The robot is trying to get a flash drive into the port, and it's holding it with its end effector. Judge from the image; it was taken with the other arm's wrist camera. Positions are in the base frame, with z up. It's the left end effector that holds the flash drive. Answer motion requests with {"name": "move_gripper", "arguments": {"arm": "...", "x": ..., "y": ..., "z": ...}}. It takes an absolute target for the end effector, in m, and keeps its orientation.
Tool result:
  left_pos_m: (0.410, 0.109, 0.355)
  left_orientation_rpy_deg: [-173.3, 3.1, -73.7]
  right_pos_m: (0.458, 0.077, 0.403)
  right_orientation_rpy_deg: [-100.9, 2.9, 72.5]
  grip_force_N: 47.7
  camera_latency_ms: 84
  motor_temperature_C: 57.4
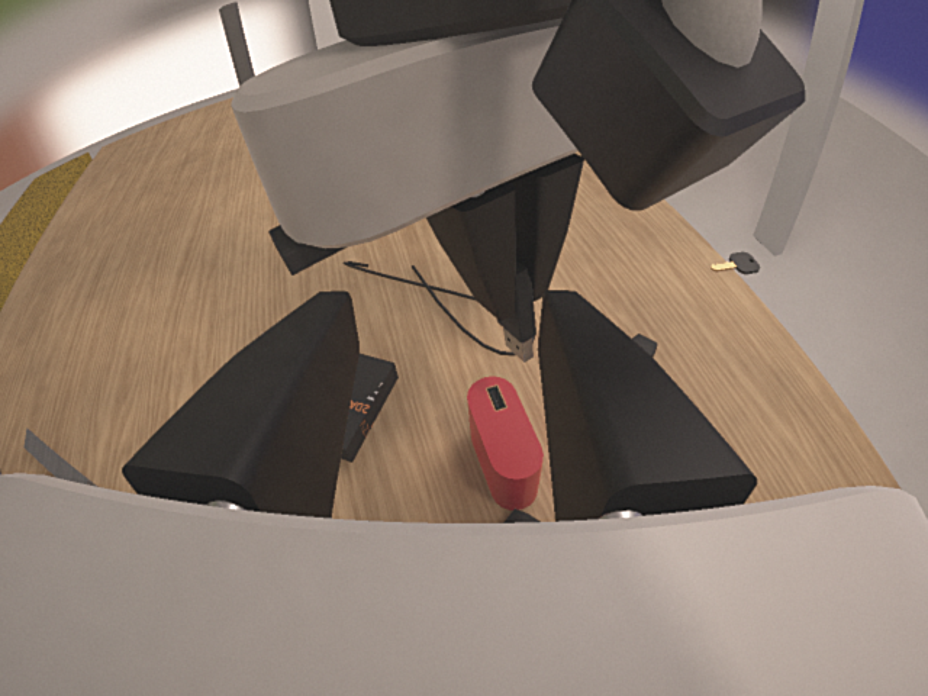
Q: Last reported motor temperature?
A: 57.4 C

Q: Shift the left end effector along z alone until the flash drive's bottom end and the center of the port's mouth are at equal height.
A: {"name": "move_gripper", "arguments": {"arm": "left", "x": 0.410, "y": 0.109, "z": 0.319}}
